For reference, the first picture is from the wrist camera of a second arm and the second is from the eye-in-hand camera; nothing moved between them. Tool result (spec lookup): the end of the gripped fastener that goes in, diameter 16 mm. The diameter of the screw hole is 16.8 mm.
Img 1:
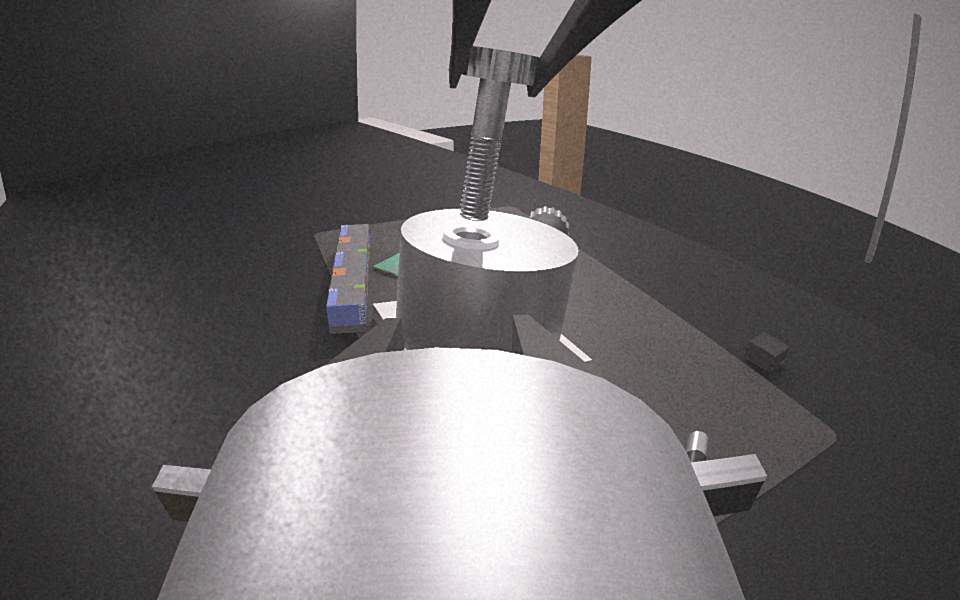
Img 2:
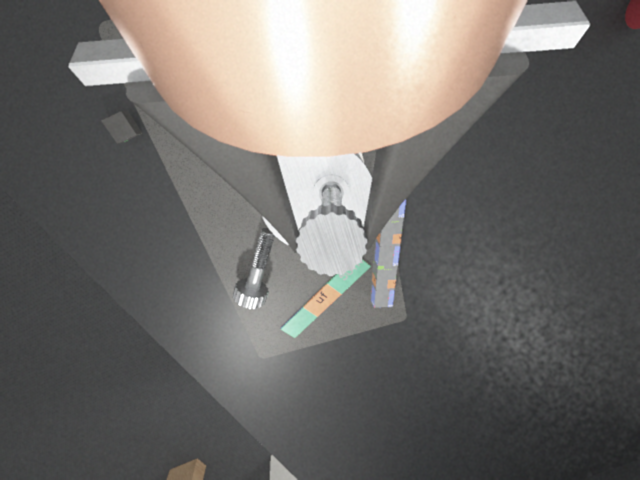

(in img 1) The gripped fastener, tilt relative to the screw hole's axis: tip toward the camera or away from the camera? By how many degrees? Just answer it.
away, 0.8°
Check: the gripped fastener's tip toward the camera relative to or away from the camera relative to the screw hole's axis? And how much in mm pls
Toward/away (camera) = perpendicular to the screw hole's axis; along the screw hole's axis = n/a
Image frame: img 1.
toward, 0.9 mm
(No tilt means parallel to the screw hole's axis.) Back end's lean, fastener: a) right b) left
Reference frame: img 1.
a
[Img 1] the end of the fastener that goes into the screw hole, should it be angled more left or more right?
right
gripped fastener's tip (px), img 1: (473, 216)
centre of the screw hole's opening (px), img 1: (471, 233)
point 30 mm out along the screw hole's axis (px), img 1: (478, 178)
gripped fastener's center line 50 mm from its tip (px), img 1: (488, 123)
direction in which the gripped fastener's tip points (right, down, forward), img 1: [-0.15, 0.88, 0.44]
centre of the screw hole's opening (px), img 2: (331, 193)
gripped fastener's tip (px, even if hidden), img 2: (331, 196)
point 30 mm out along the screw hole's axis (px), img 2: (332, 206)
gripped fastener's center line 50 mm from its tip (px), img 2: (331, 219)
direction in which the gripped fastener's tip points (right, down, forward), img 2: [0.04, -0.44, 0.90]
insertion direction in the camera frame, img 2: [0.01, -0.46, 0.89]
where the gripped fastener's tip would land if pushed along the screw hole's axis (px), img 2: (331, 192)
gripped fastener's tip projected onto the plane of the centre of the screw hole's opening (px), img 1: (471, 233)
